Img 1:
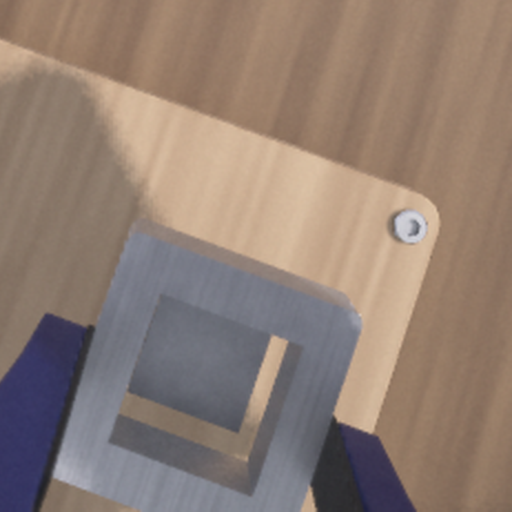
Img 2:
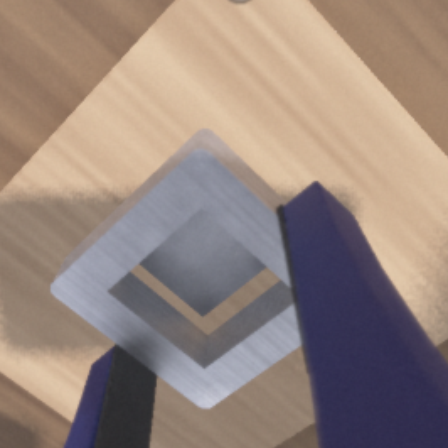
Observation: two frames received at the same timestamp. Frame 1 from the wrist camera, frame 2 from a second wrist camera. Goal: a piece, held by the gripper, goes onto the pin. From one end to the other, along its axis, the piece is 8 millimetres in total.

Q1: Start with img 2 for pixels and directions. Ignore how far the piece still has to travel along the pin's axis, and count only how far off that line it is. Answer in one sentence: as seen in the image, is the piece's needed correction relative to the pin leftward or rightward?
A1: Its needed correction is leftward.
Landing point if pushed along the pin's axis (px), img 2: [207, 258]
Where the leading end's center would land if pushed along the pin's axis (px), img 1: [203, 362]
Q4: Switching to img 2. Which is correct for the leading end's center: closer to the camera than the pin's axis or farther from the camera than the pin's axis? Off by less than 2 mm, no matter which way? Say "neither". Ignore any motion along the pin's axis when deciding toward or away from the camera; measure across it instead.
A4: neither
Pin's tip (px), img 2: [201, 257]
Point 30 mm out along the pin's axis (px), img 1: [213, 487]
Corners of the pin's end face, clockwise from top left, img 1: [167, 277], [277, 318], [238, 433], [127, 391]
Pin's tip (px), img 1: [202, 354]
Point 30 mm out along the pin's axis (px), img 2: [178, 408]
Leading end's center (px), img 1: [204, 367]
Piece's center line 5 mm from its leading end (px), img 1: [205, 384]
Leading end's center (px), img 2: [207, 264]
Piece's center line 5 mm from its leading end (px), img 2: [204, 283]
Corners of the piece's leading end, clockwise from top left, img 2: [61, 259], [205, 122], [356, 268], [208, 376]
